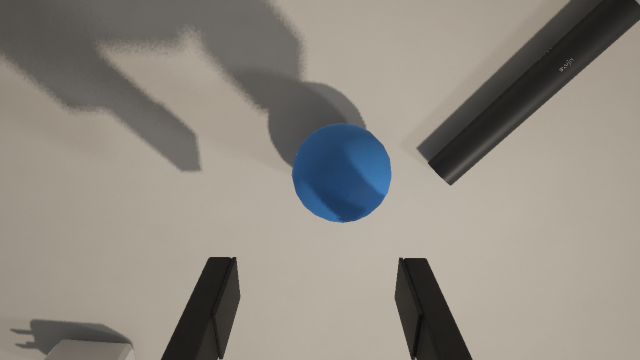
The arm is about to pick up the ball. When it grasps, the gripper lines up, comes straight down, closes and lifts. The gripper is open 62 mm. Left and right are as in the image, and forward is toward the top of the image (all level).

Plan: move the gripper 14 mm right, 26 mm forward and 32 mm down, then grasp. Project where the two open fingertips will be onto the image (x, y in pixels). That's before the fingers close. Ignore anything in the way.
(279, 184) and (418, 185)

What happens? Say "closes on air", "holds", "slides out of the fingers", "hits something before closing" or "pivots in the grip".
holds
